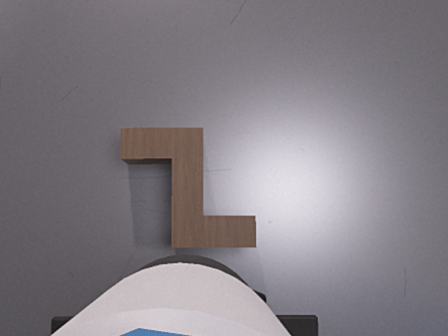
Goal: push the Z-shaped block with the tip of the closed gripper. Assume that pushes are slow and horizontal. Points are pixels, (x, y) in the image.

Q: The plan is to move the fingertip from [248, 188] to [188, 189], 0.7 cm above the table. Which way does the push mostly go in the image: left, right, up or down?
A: left

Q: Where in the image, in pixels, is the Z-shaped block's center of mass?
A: [188, 188]

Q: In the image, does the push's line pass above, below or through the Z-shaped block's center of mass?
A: Through it

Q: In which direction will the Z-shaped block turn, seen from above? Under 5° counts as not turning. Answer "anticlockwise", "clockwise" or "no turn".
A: no turn
